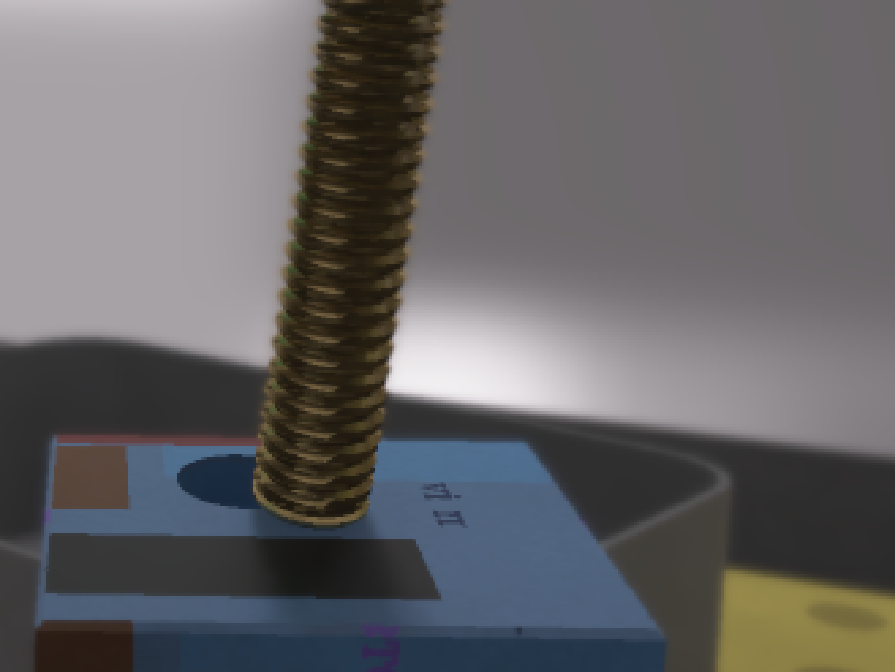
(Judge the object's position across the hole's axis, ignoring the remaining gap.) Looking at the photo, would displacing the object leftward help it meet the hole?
Yes

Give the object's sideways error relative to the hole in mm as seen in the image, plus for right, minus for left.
+4.4 mm

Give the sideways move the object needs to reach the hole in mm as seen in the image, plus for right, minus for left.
-4.4 mm

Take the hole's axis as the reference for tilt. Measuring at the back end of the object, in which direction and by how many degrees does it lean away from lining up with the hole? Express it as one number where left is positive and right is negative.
-5°

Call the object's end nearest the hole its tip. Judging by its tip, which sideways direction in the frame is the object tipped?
Left

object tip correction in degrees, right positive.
5

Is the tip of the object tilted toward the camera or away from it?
away

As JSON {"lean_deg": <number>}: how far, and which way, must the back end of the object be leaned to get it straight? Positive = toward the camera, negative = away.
{"lean_deg": -5}

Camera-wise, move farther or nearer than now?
Farther

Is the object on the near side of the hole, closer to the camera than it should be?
Yes

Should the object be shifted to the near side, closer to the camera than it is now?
No
